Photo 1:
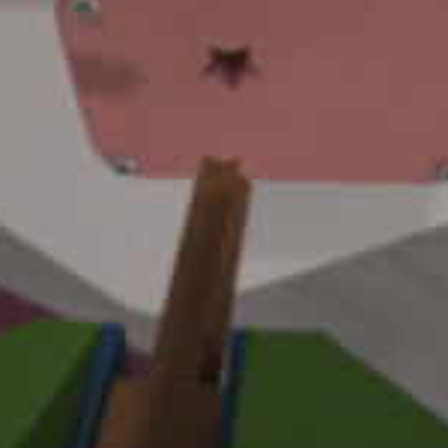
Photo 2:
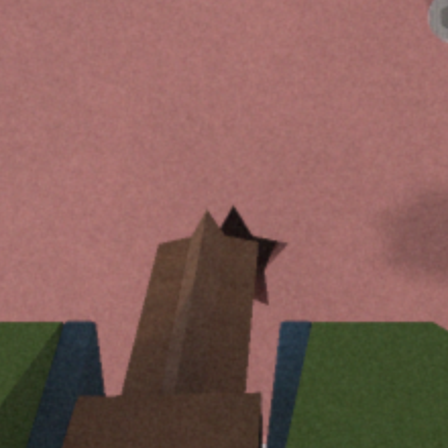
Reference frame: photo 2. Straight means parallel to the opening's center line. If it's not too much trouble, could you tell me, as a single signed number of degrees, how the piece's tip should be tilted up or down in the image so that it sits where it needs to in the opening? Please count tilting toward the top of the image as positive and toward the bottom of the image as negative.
-9°
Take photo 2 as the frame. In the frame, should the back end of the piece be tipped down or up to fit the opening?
up
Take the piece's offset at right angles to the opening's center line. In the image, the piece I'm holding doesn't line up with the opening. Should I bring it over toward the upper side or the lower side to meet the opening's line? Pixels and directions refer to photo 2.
lower
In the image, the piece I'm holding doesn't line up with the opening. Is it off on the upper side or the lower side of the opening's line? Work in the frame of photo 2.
upper
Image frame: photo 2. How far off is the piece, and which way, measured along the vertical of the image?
4 mm toward the top
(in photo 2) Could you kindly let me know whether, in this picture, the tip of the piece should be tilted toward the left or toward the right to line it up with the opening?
The tip should be tilted toward the right.
